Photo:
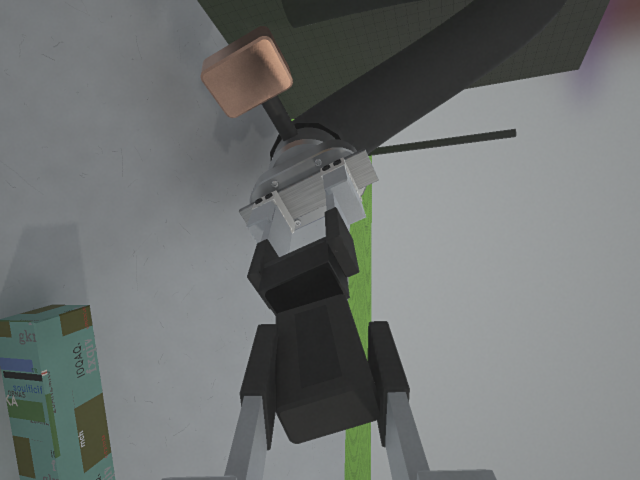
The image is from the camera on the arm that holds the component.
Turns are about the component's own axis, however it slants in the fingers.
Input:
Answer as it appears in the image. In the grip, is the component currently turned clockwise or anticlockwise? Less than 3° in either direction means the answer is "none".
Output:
Anticlockwise

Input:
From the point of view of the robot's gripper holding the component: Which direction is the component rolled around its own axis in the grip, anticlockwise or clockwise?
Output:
Anticlockwise
